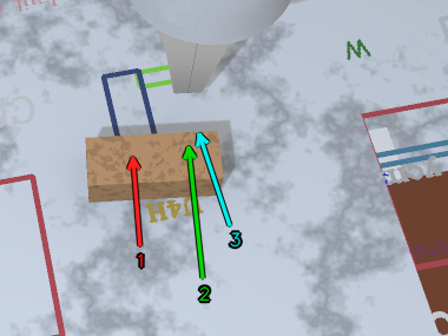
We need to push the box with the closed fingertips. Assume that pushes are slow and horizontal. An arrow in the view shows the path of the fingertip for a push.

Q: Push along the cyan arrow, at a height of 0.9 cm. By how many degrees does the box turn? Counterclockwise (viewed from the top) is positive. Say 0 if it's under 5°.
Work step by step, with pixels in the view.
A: The push goes from (229, 224) to (199, 134).
In the view, it goes mostly up.
The center of mass is at (152, 166).
The push's line passes right of the center of mass.
Pushing up, right of the center of mass, turns it counterclockwise.
Answer: 43
